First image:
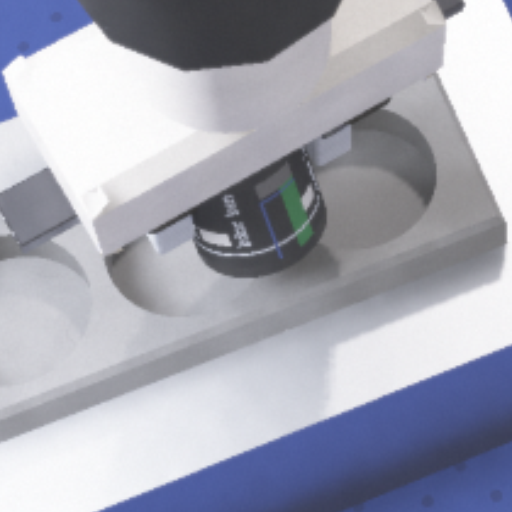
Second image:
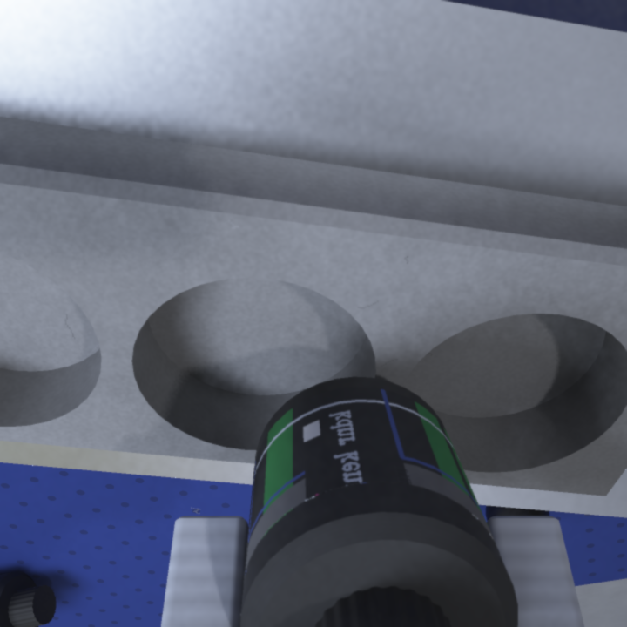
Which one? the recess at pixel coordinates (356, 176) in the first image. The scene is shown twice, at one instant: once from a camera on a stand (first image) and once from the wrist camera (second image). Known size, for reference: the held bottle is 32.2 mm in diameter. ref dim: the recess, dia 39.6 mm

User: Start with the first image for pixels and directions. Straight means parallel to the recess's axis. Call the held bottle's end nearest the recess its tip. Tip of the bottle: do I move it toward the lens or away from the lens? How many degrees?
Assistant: Away from the lens, 19.9°
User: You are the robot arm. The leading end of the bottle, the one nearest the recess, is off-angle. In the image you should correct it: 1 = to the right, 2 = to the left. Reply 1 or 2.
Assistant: 2
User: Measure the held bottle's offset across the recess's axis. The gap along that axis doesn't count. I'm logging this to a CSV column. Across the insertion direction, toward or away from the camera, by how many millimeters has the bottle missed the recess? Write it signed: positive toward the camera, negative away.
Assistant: 13.6
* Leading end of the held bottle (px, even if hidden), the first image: (263, 233)
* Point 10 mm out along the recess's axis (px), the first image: (353, 158)
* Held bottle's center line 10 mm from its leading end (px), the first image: (253, 205)
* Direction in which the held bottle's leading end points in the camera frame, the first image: [0.14, 0.72, 0.68]
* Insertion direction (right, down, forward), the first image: [-0.04, 0.48, 0.87]
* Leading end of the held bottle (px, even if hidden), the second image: (352, 459)
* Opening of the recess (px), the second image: (513, 401)
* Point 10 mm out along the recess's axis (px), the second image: (528, 448)
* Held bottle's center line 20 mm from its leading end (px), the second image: (365, 538)
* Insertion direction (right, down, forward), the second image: [-0.01, -0.65, 0.76]
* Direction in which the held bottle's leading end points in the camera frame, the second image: [-0.03, -0.34, 0.94]
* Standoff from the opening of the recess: 8.3 mm
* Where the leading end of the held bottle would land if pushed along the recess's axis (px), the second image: (350, 421)
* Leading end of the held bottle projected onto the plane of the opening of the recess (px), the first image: (267, 247)
